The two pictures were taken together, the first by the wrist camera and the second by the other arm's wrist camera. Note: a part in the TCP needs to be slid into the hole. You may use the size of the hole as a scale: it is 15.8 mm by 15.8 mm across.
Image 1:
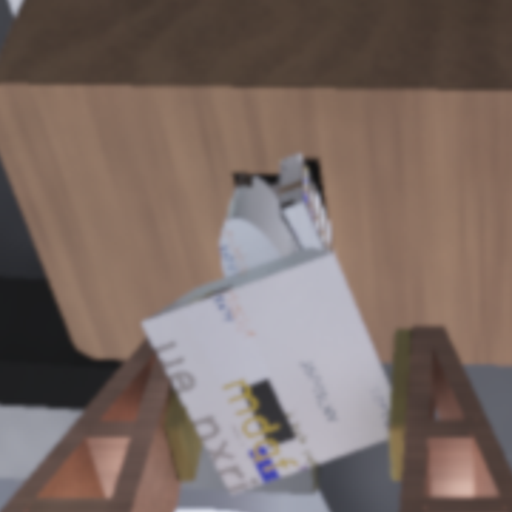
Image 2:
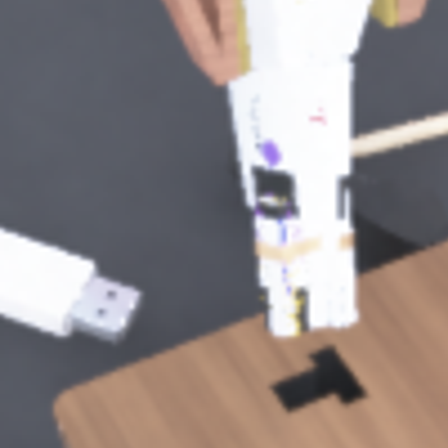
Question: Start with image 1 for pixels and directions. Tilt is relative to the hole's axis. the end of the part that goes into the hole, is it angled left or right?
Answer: left

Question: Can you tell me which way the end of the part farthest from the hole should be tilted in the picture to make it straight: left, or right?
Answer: Left

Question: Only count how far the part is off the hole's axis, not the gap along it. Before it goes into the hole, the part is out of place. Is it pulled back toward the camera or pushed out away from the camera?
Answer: Pulled back

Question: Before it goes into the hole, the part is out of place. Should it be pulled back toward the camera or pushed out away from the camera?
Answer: Pushed out

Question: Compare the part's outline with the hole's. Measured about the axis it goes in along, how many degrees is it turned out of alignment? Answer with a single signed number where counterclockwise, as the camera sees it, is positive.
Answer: +16 degrees

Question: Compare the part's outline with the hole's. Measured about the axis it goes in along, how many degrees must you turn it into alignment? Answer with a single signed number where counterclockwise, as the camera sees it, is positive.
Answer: -16 degrees

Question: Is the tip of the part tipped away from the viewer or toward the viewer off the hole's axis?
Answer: Away

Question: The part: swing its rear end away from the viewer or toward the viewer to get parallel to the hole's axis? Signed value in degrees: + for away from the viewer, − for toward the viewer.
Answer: 25
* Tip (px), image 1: (277, 203)
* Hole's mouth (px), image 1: (279, 191)
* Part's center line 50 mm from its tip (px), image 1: (279, 330)
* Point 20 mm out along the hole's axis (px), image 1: (265, 273)
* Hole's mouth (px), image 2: (314, 384)
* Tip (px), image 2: (304, 324)
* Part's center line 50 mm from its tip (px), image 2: (283, 43)
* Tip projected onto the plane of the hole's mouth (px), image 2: (307, 361)
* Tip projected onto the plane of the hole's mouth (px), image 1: (283, 164)

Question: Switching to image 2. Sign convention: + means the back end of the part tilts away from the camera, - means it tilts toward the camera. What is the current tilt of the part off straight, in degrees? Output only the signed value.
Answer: +25

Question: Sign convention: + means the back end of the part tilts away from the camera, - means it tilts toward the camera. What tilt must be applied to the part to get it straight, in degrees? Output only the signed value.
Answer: -25
